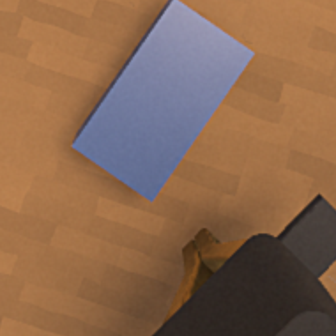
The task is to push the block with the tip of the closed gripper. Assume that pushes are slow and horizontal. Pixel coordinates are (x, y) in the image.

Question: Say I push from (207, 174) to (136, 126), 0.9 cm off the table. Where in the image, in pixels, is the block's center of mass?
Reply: (161, 95)

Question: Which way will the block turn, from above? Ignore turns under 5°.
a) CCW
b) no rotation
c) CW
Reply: c
